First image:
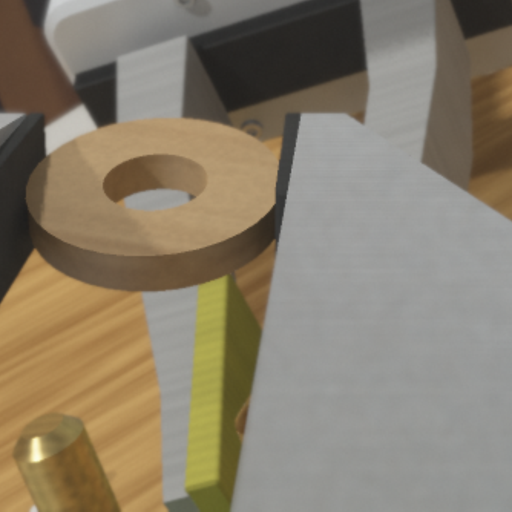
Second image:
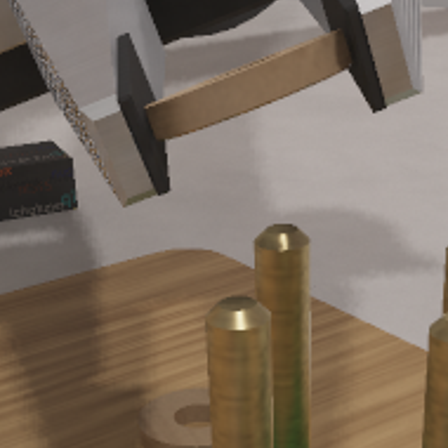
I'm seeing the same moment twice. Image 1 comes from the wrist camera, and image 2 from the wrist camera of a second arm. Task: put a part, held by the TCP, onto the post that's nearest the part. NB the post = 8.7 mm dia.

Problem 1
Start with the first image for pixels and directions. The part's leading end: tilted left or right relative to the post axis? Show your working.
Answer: Leading end at [158, 217]
10 mm back along its center line: [151, 131]
If it were straight, that would be at [122, 128]
The difference has a component of 26.2 px right
At about 10.36 px/mm, that's 26.2 / 10.36 = 2.5 mm
Its rear end leans asin(2.5 / 10) = 14° that way, so its leading end points left
=> left
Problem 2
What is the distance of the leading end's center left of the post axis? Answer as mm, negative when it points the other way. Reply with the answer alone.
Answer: 3.7
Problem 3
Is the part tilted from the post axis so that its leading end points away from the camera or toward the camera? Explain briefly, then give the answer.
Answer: If it were straight, the part would be seen about 70° from end-on
It's seen about 56° from end-on
Its rear end leans 70 - 56 = 14° toward the camera, so its leading end points away from the camera
=> away
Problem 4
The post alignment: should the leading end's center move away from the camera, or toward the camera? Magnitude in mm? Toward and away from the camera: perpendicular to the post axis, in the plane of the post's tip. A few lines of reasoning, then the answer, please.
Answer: The first image: leading end at [158, 217], post at [267, 397]
The second image: leading end at [253, 103], post at [237, 303]
Let g be the gap along the axis, d the offset away from the first image's camera, and s the offset to the right in the first image
s ≈ -3.7 mm
In the first image it looks 20.5 mm out along the axis: 0.88 g + 0.47 d + 0.01 s = 20.5
In the second image it looks 23.9 mm out along the axis: 0.92 g - 0.37 d - 0.11 s = 23.9
Solving: g = 24.6 mm, d = -2.3 mm
=> 2.3 mm away
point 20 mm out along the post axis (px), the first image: [204, 234]
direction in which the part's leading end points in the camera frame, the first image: [0.00, 0.88, 0.47]
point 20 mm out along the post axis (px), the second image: [231, 149]
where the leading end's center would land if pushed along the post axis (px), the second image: [258, 292]
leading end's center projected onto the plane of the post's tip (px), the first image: [239, 421]
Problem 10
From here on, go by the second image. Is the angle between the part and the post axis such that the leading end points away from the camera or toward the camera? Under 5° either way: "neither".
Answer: toward
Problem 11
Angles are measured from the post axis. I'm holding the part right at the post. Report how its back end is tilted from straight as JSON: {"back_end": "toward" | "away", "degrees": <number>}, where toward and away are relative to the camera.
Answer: {"back_end": "away", "degrees": 10}
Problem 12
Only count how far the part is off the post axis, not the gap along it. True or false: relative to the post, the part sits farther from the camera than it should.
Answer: True
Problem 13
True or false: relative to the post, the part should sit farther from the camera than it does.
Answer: False
